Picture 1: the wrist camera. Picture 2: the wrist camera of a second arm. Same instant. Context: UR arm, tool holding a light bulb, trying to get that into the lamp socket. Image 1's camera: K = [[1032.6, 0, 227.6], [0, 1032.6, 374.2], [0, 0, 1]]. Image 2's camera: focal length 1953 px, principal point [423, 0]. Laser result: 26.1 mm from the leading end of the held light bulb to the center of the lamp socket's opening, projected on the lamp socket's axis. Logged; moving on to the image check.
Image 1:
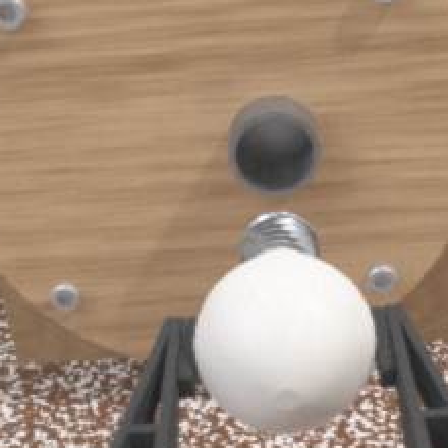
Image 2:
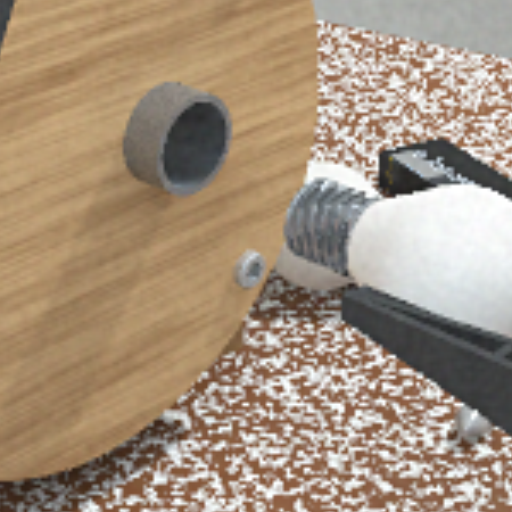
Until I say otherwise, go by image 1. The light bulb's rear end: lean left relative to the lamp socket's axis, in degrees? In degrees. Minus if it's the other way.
0
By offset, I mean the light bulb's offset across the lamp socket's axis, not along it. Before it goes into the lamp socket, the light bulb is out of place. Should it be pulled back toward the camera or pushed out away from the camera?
Pulled back
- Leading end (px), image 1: [279, 243]
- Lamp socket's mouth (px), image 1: [274, 155]
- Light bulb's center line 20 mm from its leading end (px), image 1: [282, 305]
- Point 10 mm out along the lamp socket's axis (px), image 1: [276, 179]
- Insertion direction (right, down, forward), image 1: [0.01, -0.60, 0.80]
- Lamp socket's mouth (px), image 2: [195, 145]
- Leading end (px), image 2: [309, 215]
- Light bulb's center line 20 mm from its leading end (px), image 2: [405, 253]
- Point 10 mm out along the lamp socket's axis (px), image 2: [238, 161]
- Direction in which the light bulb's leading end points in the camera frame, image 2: [-0.79, -0.23, 0.57]
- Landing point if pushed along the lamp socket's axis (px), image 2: [194, 170]
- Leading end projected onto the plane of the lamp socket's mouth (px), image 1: [275, 177]
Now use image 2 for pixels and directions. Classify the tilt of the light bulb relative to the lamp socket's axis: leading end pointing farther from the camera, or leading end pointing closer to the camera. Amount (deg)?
0°
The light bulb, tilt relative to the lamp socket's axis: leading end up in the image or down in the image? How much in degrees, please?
0°
